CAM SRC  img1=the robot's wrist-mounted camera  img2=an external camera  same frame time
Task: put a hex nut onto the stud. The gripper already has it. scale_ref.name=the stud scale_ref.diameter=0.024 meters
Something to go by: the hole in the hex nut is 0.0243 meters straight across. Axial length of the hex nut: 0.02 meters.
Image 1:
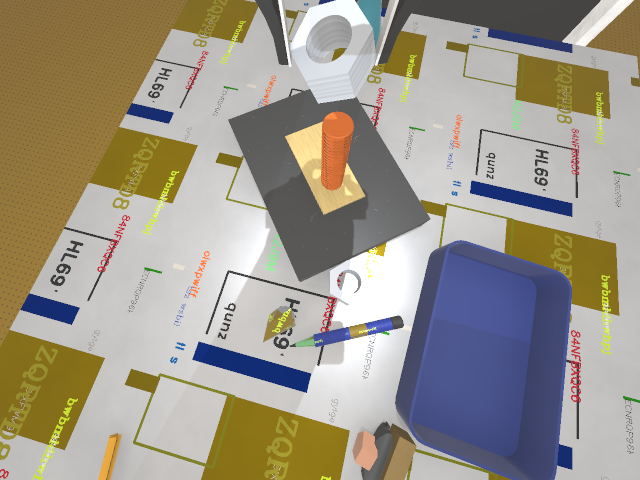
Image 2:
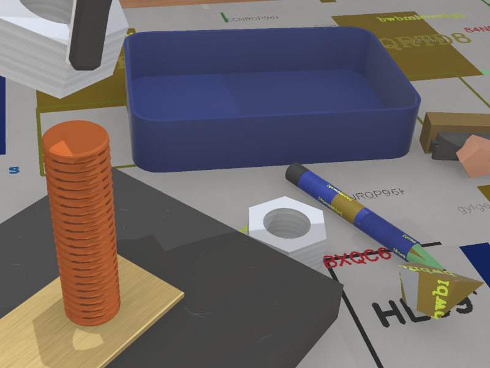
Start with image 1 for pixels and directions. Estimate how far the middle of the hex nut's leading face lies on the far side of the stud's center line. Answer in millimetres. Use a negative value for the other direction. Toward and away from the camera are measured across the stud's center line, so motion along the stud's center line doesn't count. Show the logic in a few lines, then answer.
Image 1: bottom at [337, 68], stud at [338, 124]
Image 2: bottom at [45, 48], stud at [75, 136]
Let g be the gap along the axis, d the offset away from image 1's camera, and s the offset to the right in image 1
s ≈ -3.6 mm
In image 1 it looks 29.0 mm out along the axis: 0.65 g + 0.76 d + 0.01 s = 29.0
In image 2 it looks 28.2 mm out along the axis: 0.84 g - 0.09 d + 0.53 s = 28.2
Solving: g = 36.6 mm, d = 6.9 mm
Answer: 6.9

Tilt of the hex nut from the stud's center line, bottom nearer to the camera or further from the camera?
further

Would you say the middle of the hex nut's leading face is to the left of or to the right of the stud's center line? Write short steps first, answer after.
Bottom at [337, 68], stud at [338, 124]
Gap along the axis ≈ 36.5 mm
Pushed straight on, it lands at [334, 115]
Its miss has a component of 4.9 px to the left
Scale that way ≈ 1.36 px/mm
Offset = 4.9 / 1.36 = 3.6 mm
Answer: left
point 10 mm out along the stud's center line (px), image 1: [339, 113]
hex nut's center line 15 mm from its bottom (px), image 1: [331, 48]
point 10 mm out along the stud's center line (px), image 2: [72, 112]
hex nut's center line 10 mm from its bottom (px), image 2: [51, 24]
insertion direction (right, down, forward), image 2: [-0.05, 0.80, 0.60]
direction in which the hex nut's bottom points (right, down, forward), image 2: [-0.38, 0.62, 0.69]
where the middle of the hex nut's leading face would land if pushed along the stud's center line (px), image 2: [57, 145]
